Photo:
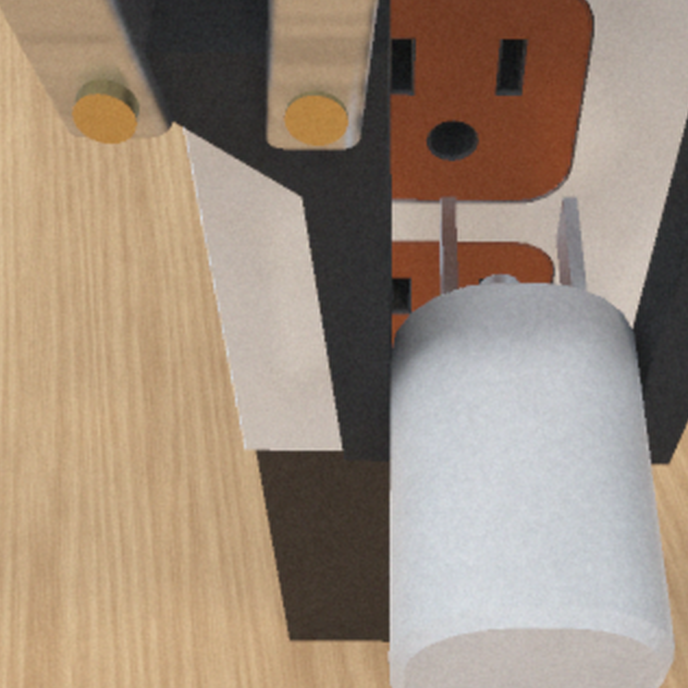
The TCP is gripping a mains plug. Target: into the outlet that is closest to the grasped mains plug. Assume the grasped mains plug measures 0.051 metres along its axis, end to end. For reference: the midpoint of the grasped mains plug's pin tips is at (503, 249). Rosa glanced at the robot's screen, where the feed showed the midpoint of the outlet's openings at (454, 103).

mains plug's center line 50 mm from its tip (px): (528, 668)
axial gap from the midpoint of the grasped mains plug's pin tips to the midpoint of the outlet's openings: 22 mm
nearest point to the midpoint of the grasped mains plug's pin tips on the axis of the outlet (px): (457, 239)
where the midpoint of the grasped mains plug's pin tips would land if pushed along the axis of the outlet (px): (496, 113)

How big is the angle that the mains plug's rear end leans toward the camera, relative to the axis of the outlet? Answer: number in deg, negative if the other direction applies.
0

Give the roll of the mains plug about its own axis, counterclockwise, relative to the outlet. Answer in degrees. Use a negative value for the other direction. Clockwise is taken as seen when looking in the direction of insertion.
0

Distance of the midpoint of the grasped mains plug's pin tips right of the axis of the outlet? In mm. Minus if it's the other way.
+5

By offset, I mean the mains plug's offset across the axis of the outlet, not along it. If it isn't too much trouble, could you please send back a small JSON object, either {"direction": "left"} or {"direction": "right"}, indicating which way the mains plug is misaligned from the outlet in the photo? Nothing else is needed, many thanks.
{"direction": "right"}

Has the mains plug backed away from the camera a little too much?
Yes
